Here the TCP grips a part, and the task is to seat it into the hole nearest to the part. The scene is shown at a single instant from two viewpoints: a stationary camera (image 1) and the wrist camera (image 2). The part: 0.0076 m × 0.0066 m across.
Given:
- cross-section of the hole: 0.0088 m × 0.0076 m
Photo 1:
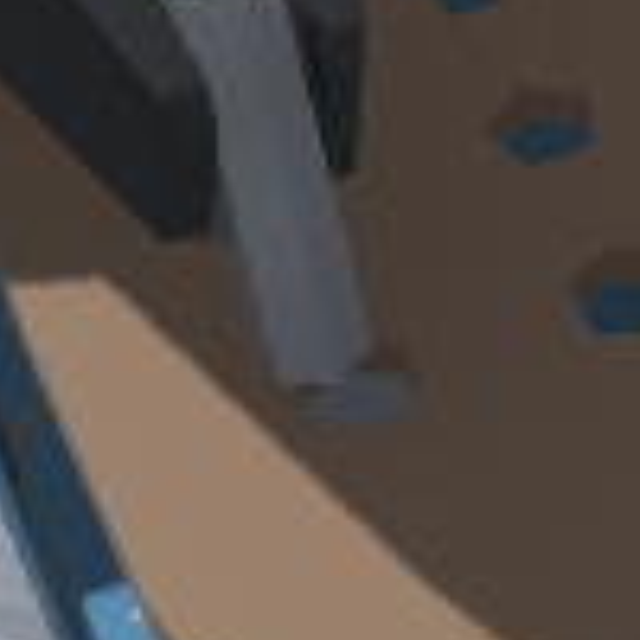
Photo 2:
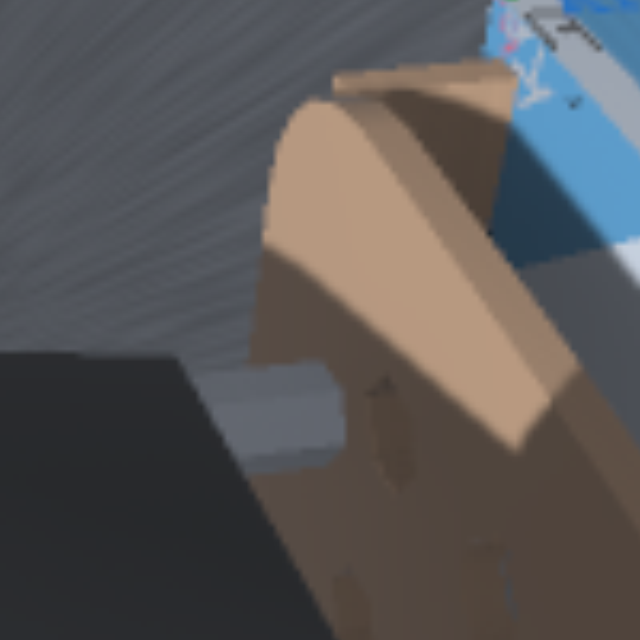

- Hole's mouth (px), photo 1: (357, 381)
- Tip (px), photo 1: (315, 345)
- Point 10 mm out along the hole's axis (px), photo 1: (343, 278)
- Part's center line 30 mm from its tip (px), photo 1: (229, 24)
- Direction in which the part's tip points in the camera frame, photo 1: [0.18, 0.70, 0.69]
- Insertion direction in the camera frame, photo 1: [0.10, 0.72, 0.69]
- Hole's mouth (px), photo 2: (390, 435)
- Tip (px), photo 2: (324, 413)
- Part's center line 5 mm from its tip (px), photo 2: (260, 420)
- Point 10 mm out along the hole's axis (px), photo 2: (263, 457)
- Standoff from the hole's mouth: 5 mm
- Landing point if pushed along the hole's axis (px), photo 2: (391, 401)
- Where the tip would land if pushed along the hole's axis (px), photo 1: (323, 400)

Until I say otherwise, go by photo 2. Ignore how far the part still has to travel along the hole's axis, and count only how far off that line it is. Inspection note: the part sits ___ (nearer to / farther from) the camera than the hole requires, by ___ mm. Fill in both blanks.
Nearer to, 1 mm

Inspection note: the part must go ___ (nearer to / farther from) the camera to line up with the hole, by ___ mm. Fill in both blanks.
Farther from, 1 mm

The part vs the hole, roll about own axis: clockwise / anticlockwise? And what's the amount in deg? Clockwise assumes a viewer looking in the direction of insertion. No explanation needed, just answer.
Anticlockwise, 5 degrees

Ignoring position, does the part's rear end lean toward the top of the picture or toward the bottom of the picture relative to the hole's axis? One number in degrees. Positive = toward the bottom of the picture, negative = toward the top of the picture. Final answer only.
-2

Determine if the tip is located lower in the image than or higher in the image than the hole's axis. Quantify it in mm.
Higher, 2 mm
